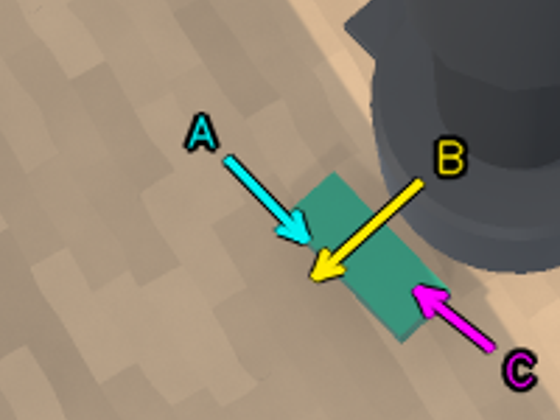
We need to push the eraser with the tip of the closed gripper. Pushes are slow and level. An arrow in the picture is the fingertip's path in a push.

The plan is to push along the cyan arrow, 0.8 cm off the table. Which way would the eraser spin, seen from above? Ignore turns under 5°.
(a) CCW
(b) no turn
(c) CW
a
